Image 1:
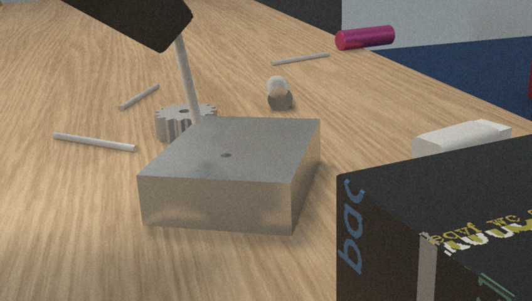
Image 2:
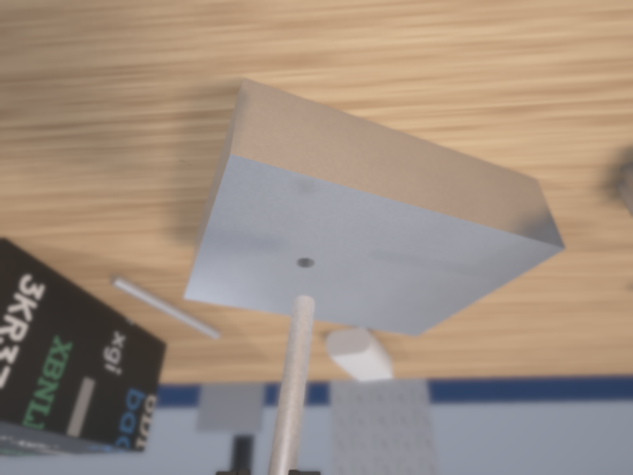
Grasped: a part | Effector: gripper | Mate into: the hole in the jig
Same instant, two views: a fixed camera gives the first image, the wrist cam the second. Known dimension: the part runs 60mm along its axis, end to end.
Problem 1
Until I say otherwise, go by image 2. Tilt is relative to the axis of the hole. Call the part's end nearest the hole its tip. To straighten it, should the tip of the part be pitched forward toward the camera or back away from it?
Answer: The tip should be pitched forward toward the camera.
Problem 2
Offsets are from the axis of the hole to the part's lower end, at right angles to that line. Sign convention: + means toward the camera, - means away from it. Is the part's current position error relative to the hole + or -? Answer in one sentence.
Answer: The error is +.
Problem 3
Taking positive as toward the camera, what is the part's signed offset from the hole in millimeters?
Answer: +11 mm
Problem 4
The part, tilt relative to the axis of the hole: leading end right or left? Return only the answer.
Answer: Right
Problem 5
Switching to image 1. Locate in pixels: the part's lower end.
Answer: (197, 121)
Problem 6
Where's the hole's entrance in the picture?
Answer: (226, 155)
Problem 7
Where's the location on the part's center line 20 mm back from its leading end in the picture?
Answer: (185, 75)
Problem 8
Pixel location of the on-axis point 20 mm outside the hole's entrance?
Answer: (223, 109)
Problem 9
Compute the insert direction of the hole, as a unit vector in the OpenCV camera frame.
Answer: [0.04, 0.94, 0.35]
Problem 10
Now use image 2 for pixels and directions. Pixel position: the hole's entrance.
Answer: (305, 262)
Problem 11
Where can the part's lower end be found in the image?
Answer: (304, 301)
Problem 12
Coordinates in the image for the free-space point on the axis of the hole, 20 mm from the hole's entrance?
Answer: (304, 342)
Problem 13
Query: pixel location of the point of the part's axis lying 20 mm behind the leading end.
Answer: (291, 401)
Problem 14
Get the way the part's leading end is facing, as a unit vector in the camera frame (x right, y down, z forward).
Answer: [0.09, -0.73, 0.67]
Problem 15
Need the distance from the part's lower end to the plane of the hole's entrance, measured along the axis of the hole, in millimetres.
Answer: 16
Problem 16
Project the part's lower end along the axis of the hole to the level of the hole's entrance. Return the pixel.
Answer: (305, 237)
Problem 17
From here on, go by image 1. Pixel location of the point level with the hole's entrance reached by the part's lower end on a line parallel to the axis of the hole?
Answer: (200, 157)
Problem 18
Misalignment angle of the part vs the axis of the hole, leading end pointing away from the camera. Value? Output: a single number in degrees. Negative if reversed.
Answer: 5.7
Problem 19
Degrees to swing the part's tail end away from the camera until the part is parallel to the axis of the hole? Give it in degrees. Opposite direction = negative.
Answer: 5.7
